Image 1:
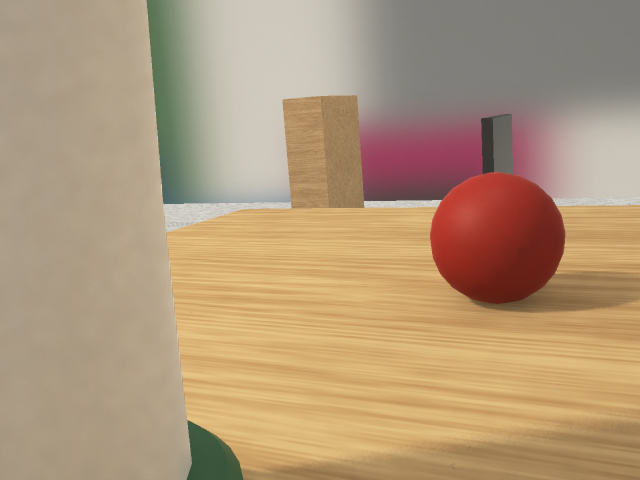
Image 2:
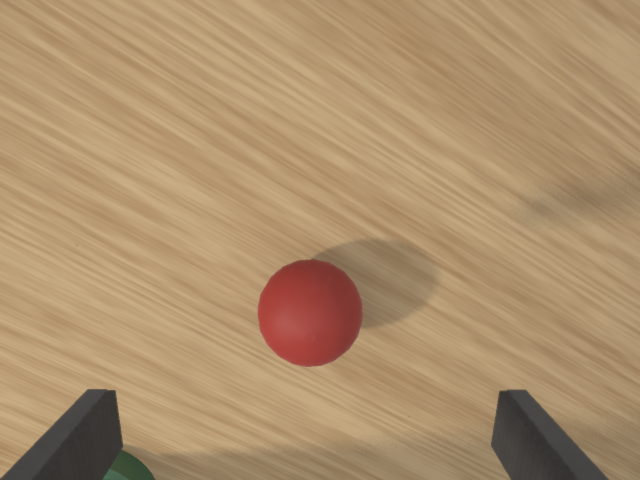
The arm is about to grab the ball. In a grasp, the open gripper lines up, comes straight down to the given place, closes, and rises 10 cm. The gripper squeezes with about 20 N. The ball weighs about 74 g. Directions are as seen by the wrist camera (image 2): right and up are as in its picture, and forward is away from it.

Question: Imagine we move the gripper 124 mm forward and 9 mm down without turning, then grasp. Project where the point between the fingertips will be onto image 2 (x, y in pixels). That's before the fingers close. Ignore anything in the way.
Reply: (314, 333)

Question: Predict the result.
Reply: It's held firmly, and lifts cleanly.
